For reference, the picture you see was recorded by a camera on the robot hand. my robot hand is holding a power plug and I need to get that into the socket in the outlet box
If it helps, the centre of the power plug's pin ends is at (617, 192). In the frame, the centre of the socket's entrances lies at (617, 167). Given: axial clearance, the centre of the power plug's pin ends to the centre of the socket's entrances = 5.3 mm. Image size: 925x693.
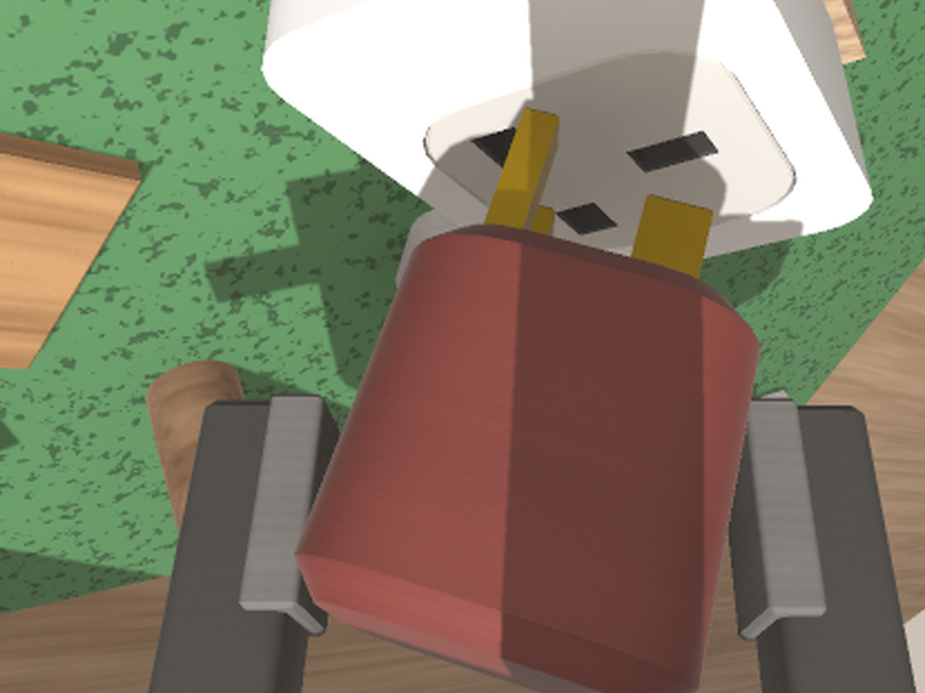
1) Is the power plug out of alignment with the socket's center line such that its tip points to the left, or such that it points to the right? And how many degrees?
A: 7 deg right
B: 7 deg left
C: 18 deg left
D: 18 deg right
D

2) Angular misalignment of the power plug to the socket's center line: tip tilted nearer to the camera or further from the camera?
Further

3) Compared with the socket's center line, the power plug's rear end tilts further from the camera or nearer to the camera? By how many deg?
Nearer, 2 deg
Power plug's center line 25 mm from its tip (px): (562, 387)

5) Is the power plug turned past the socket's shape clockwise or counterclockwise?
clockwise

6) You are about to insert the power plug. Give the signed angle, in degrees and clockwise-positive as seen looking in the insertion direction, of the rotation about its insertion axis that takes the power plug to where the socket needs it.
-28°

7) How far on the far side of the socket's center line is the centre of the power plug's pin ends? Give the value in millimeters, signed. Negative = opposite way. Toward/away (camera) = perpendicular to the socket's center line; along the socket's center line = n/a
-3.4

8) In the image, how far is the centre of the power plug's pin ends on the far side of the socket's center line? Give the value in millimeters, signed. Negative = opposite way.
-3.4
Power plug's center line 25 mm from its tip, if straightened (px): (633, 396)
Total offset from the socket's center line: 3.4 mm
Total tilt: 18 deg
